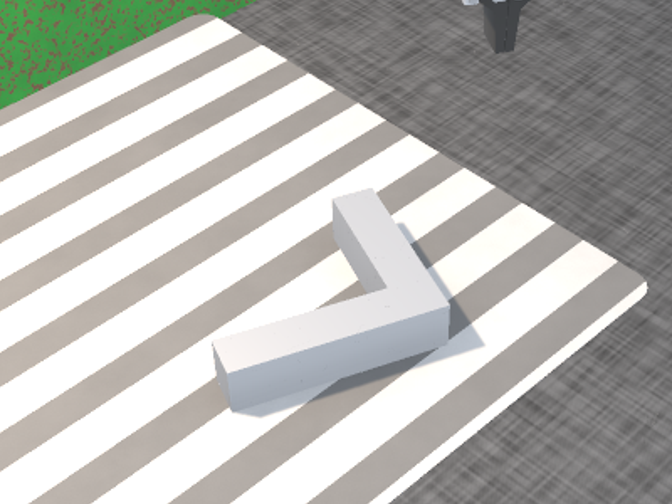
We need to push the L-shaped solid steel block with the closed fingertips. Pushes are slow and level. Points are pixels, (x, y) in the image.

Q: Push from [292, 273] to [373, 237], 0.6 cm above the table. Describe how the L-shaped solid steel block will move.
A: It slides, and turns clockwise by about 20° (seen from above).
